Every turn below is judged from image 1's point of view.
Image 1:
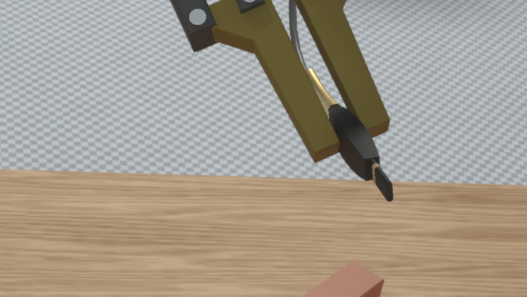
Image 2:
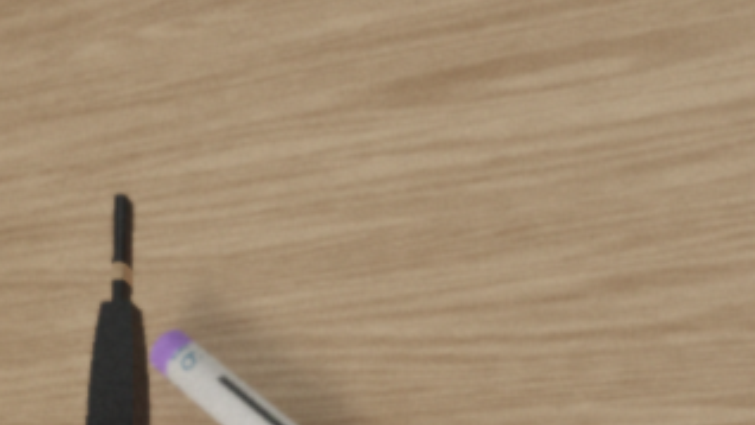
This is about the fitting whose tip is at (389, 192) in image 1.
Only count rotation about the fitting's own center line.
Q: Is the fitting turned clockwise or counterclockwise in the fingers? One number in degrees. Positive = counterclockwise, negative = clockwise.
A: -15
